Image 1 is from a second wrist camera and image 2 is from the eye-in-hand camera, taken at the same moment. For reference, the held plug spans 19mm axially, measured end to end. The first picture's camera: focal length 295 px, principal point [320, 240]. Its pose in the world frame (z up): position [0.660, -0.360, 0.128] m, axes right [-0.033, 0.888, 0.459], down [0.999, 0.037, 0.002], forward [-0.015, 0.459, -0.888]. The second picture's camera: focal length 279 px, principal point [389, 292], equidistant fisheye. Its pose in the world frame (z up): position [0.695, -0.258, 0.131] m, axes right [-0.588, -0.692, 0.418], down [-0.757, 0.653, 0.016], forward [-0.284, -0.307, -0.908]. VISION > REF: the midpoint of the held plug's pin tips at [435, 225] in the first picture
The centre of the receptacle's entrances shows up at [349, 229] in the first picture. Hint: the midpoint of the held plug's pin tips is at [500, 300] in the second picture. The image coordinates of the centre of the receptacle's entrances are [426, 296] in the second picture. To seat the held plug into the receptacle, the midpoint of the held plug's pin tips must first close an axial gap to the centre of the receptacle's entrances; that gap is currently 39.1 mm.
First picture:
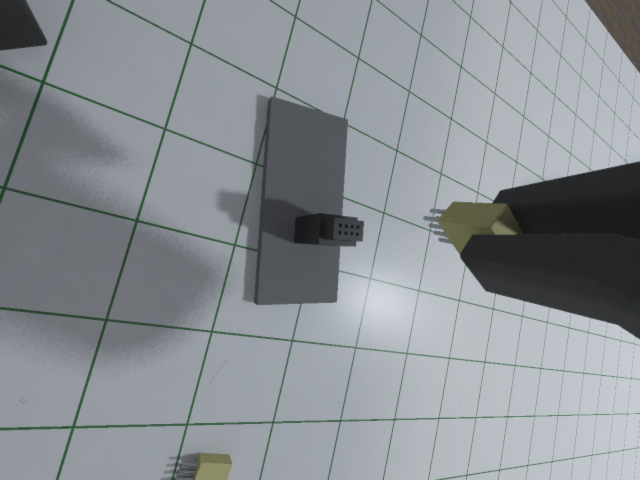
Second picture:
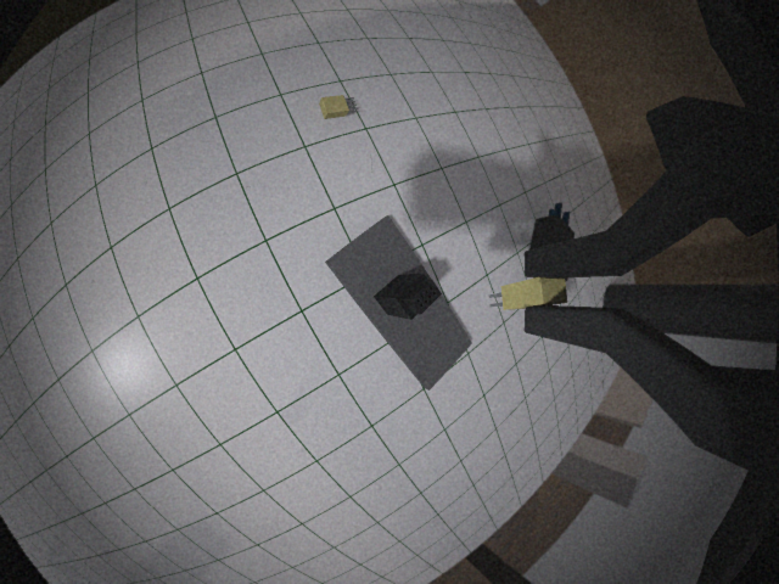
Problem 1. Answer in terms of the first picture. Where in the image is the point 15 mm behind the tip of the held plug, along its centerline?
[490, 233]
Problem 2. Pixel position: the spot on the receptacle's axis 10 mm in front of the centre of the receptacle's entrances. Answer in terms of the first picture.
[365, 229]
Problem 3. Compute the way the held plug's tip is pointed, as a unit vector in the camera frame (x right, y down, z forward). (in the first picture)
[-0.39, -0.16, 0.91]
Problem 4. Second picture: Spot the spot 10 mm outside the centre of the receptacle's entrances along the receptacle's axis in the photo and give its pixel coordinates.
[441, 297]
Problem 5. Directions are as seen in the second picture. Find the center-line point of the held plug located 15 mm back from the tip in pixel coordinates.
[541, 293]
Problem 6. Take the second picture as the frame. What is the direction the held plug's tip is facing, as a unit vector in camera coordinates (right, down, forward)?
[-0.37, 0.15, 0.92]
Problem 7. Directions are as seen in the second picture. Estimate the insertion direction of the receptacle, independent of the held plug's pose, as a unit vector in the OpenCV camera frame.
[-0.42, -0.02, 0.91]
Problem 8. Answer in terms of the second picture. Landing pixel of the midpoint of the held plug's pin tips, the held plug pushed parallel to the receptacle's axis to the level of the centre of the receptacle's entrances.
[426, 296]
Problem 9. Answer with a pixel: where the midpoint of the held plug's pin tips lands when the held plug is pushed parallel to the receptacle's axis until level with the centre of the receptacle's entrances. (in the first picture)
[348, 229]
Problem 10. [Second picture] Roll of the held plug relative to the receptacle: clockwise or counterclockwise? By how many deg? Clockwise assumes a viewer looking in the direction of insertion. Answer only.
clockwise, 39°
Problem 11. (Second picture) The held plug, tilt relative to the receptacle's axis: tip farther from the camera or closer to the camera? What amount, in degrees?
farther, 3°
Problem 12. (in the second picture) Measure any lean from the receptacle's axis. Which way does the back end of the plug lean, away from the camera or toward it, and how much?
Toward the camera, 3 degrees.
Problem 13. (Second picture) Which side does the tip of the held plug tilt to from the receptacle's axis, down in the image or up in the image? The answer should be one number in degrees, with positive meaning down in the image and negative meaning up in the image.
9
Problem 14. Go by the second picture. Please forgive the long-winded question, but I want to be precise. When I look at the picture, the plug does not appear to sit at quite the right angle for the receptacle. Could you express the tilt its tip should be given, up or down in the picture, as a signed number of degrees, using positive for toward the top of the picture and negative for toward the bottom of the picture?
+9°
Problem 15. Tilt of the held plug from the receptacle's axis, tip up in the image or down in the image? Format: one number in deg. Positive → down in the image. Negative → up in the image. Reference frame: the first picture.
-9
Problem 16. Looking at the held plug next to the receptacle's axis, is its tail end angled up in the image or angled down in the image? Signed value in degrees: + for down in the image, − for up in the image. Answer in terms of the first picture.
9
